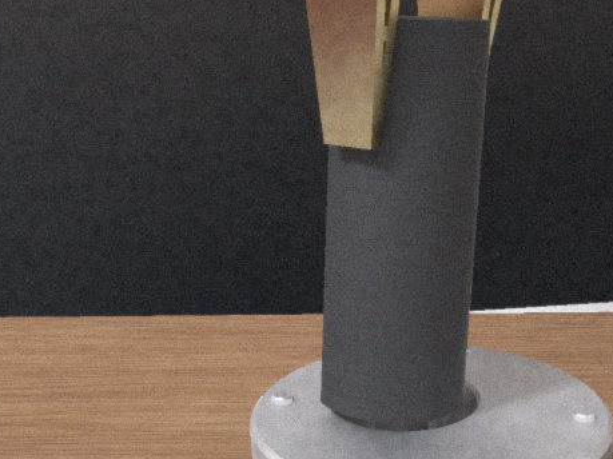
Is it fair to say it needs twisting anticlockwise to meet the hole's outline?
No
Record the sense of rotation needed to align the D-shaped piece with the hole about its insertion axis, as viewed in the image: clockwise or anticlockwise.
clockwise
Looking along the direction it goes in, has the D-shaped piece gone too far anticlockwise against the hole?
Yes
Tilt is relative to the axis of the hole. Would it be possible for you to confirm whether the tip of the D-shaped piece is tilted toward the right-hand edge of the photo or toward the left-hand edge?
It is tilted toward the left-hand edge.
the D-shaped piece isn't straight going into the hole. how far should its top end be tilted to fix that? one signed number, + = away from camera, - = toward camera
-4°
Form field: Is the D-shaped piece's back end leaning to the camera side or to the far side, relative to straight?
The back end leans 4° to the far side.
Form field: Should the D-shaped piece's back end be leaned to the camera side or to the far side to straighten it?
The back end should be leaned 4° to the camera side.
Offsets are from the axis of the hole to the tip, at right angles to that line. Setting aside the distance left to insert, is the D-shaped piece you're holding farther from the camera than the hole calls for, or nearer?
Nearer
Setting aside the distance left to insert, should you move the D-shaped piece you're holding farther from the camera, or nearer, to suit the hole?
Farther
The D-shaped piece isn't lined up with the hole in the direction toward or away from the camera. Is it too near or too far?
Too near
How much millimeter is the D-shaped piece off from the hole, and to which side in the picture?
3.8 mm to the left
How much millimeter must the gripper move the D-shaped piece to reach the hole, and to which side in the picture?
3.8 mm to the right
